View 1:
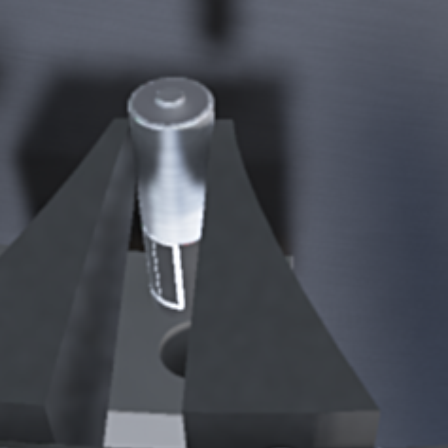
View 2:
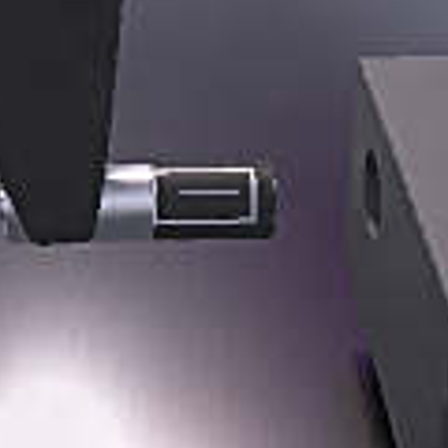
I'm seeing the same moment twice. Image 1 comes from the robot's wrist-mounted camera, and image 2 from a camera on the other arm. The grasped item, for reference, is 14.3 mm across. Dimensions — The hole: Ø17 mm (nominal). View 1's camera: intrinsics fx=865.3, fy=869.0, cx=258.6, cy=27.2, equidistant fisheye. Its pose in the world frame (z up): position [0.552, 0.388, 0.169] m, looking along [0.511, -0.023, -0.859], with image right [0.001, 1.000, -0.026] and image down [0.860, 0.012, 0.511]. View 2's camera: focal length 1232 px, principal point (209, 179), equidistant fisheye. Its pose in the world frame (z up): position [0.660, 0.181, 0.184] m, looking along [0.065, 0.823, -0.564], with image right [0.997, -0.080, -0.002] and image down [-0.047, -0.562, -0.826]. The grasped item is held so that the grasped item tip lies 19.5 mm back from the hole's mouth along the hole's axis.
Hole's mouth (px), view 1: (197, 349)
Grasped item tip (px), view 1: (186, 293)
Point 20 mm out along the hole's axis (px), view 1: (192, 290)
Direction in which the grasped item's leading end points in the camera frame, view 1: [0.00, 0.84, 0.54]
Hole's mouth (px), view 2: (372, 194)
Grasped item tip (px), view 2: (272, 200)
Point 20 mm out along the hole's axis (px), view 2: (268, 199)
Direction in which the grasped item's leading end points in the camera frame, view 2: [1.00, -0.02, 0.08]
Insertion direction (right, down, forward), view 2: [1.00, -0.05, 0.06]
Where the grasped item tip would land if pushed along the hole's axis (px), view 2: (373, 195)
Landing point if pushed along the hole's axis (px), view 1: (191, 351)
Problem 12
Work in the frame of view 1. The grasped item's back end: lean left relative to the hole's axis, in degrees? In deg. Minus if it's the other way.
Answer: 0
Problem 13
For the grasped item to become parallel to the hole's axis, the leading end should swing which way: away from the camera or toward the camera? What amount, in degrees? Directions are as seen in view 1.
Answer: Toward, 2°
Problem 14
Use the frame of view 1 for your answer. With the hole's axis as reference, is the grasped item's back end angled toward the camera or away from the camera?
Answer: Toward
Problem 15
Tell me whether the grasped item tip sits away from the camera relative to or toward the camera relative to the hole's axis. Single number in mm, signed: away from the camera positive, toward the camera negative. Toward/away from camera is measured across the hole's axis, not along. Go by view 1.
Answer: 0
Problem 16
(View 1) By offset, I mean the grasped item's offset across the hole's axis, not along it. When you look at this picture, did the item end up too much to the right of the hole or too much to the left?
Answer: left
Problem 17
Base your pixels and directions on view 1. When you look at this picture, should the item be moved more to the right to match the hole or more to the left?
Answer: right
